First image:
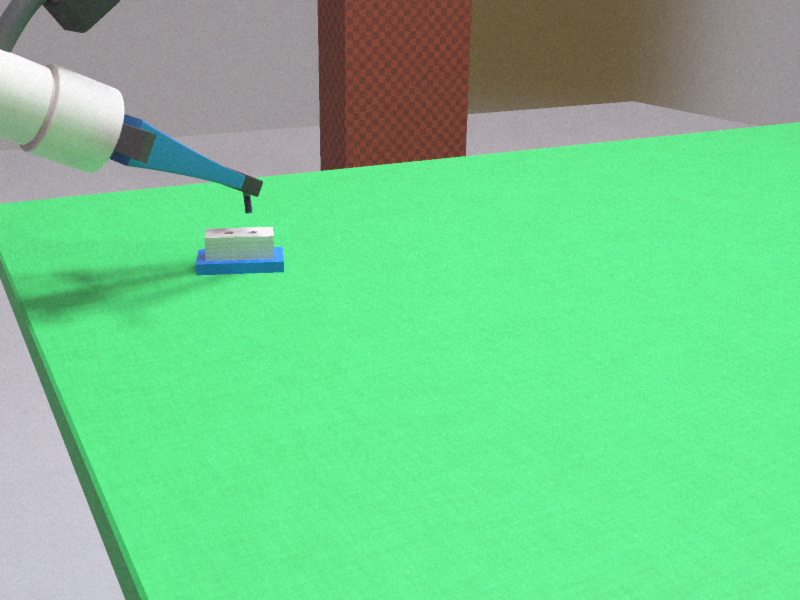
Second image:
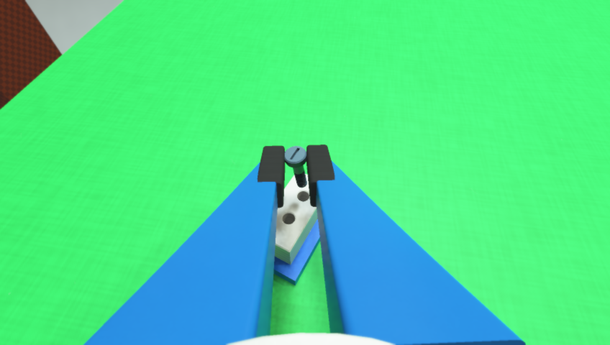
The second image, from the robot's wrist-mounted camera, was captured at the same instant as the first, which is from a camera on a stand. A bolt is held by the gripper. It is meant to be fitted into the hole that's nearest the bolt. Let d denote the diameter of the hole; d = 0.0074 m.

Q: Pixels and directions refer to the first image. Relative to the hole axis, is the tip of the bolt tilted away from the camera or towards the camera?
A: towards
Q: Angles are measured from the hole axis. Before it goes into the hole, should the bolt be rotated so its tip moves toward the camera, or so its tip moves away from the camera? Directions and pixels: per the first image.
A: It should be rotated so its tip moves away from the camera.
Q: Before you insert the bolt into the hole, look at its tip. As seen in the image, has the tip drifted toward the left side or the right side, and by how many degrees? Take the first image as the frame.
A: The right side, 4 degrees
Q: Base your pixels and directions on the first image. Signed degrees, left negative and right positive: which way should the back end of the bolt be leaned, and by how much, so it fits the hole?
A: +4°
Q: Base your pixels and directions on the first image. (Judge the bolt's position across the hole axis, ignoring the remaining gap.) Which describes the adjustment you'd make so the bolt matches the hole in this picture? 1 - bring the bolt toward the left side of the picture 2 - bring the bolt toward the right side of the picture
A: 2
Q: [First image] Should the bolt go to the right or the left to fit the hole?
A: It should go to the right.
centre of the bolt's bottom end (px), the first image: (249, 212)
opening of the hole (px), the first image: (252, 231)
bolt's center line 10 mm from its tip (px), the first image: (247, 199)
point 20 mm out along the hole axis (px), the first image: (250, 205)
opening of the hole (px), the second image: (303, 195)
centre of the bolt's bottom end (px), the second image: (302, 183)
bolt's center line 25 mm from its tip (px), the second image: (295, 155)
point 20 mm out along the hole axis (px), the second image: (303, 175)
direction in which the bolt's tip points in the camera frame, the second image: [0.13, 0.59, 0.80]
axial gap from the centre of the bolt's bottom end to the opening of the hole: 0.0147 m
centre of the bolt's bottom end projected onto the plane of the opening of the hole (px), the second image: (302, 197)
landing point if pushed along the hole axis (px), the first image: (249, 231)
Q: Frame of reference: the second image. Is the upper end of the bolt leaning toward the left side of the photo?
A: Yes
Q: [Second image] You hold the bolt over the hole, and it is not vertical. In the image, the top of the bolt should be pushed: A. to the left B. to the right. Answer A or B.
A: B
